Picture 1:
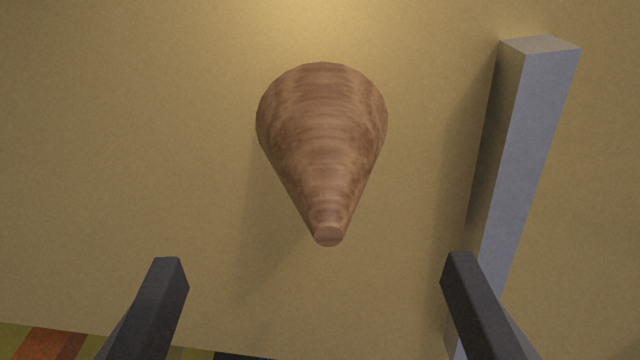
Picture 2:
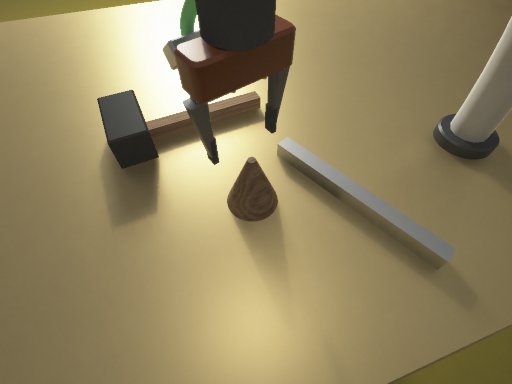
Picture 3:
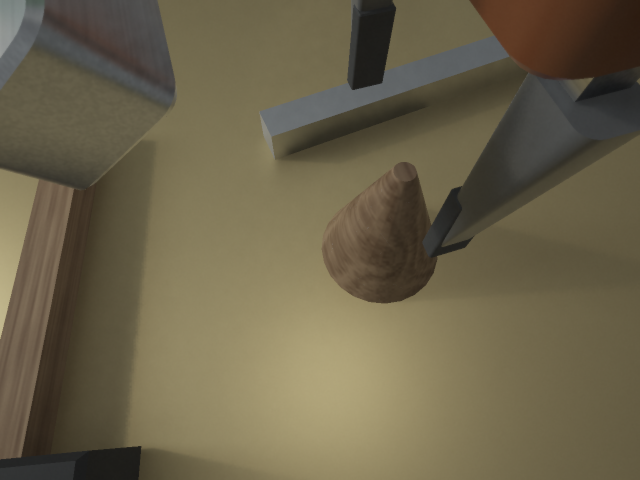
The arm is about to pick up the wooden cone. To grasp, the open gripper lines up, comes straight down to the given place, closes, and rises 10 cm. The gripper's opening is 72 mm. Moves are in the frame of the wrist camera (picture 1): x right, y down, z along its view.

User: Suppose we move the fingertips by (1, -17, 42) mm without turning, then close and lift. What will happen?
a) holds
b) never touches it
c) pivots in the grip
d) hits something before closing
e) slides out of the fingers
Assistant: a
